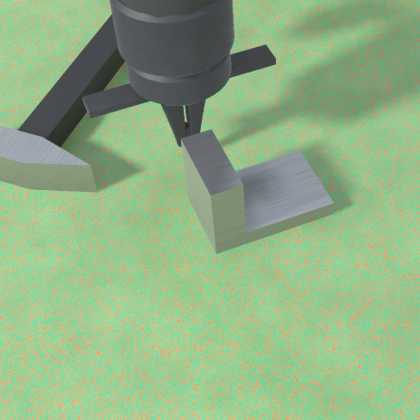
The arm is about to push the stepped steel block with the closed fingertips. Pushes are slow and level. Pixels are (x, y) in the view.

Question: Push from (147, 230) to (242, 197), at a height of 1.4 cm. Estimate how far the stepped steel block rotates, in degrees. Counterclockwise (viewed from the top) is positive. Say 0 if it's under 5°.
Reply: 0
